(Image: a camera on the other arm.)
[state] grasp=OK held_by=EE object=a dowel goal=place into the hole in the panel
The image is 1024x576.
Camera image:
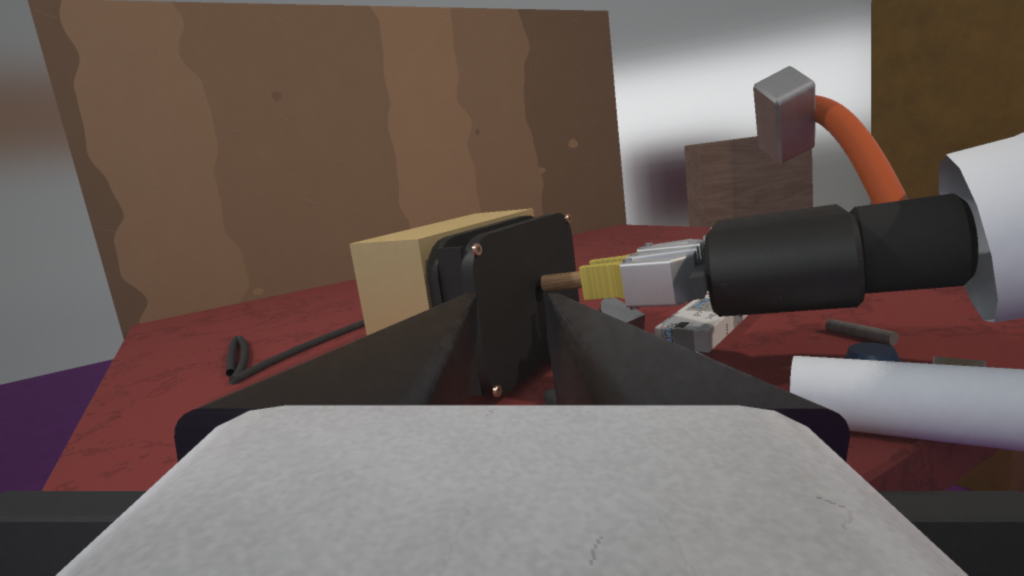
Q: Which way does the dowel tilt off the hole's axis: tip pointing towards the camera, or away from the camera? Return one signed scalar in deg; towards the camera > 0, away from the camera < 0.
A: 5
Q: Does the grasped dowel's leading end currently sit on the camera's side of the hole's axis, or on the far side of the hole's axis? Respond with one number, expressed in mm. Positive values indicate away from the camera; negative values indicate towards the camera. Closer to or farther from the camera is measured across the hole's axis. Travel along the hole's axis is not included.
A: -0.5
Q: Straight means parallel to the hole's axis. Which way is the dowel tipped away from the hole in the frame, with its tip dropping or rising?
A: dropping
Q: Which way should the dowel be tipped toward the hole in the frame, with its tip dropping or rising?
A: rising
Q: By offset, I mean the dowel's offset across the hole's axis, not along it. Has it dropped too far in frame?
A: No
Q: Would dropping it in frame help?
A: Yes
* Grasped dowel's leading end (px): [544, 283]
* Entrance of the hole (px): [539, 293]
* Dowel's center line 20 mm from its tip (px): [576, 280]
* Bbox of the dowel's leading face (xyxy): [540, 275, 547, 291]
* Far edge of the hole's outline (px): [543, 293]
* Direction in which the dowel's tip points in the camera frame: [-0.90, 0.10, 0.43]
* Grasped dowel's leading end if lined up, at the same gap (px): [544, 293]
